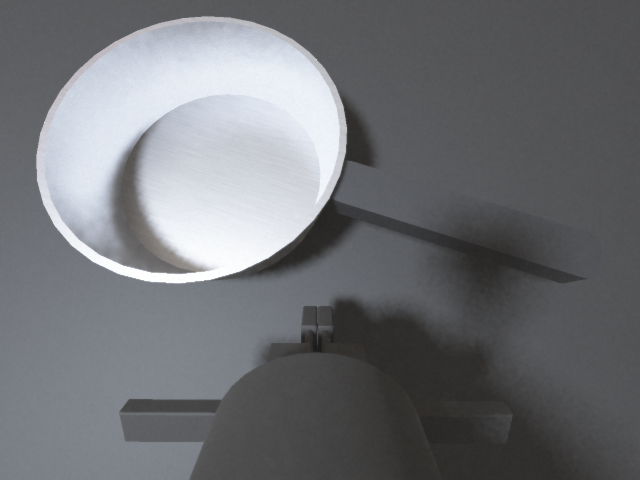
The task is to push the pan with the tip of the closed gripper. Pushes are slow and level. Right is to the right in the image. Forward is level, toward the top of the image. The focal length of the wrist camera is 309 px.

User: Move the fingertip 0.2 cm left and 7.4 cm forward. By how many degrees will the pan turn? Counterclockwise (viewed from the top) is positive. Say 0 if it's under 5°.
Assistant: 21

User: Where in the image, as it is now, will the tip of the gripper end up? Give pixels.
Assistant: [313, 186]

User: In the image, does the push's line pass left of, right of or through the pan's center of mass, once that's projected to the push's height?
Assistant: Right of it

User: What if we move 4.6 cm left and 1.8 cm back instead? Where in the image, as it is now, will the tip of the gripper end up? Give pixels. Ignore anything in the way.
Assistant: [213, 373]

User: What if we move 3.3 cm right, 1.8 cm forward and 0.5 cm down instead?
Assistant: [383, 294]

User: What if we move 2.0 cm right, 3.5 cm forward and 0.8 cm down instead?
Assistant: [356, 260]

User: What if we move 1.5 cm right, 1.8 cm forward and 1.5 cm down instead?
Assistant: [345, 295]

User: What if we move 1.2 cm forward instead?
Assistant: [317, 305]
